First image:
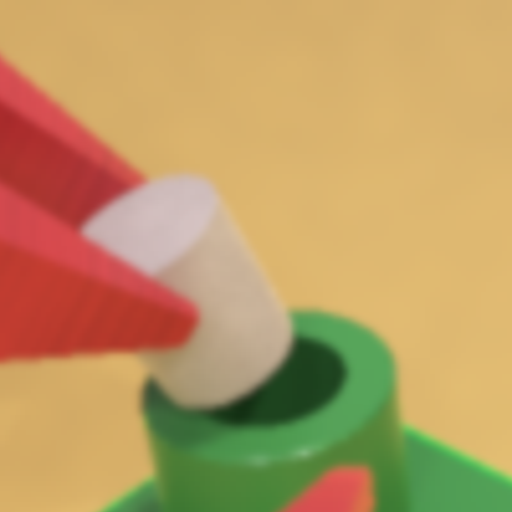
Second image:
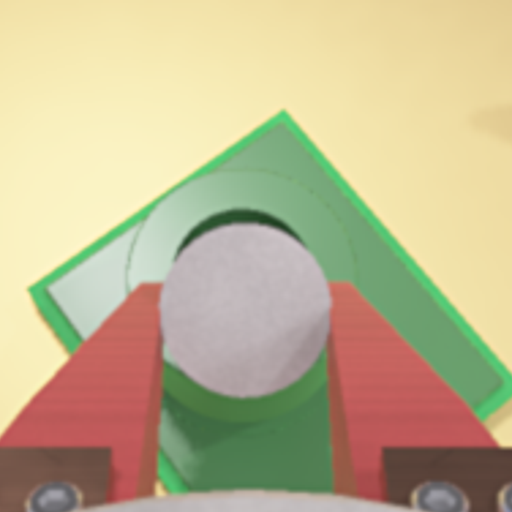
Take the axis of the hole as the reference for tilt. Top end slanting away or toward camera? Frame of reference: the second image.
toward
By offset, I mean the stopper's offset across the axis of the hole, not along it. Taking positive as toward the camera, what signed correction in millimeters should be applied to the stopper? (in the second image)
-4.7 mm
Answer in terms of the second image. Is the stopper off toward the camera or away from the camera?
toward the camera
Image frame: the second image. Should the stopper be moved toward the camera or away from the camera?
away from the camera
